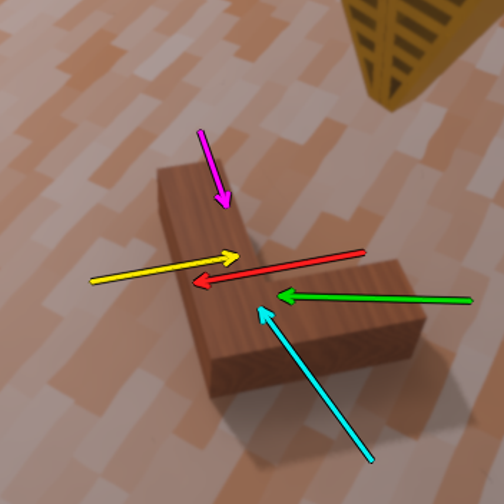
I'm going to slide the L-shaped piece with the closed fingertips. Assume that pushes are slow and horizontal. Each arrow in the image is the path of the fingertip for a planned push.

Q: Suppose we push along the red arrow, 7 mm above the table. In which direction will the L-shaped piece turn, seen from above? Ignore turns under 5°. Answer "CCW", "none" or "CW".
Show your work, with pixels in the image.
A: The push goes from (363, 252) to (195, 282).
In the image, it goes mostly left.
The center of mass is at (257, 287). Projected to the push's height, it's at (256, 296).
The push's line passes above the center of mass.
Pushing left, above the center of mass, turns it counterclockwise.
Answer: CCW
